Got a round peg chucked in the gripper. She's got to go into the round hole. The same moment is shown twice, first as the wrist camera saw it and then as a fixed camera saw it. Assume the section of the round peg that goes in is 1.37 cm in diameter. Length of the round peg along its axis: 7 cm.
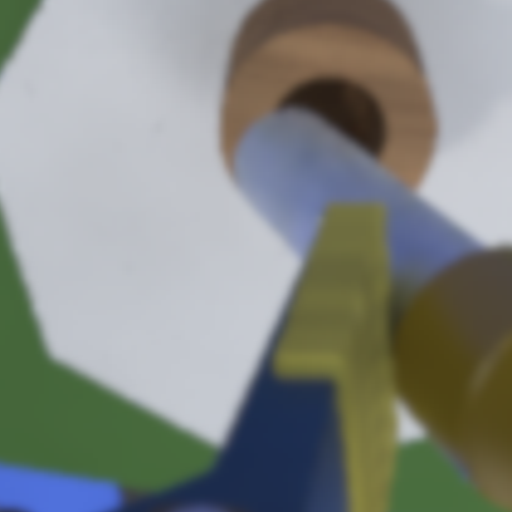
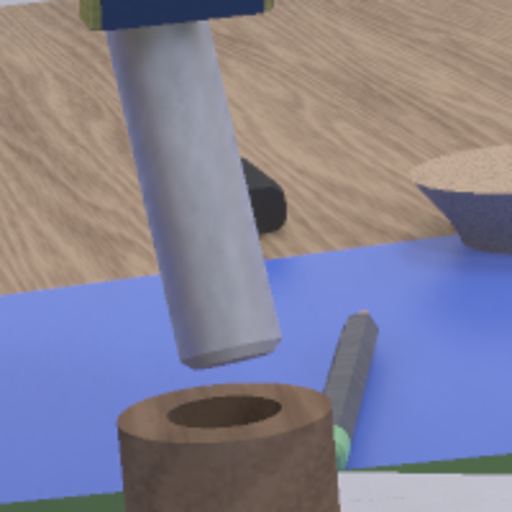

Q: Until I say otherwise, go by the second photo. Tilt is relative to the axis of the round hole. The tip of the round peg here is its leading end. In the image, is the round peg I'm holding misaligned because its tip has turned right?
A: Yes

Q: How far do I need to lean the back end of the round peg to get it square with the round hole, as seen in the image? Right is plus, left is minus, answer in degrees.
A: 8°

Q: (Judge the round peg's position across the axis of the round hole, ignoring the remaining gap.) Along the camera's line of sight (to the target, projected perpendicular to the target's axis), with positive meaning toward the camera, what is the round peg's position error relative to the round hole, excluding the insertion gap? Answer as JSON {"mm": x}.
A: {"mm": 6}

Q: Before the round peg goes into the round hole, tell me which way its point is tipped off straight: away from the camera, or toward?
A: Toward

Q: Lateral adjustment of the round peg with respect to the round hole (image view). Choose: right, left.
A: Left

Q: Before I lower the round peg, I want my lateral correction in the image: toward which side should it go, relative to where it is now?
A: The left.
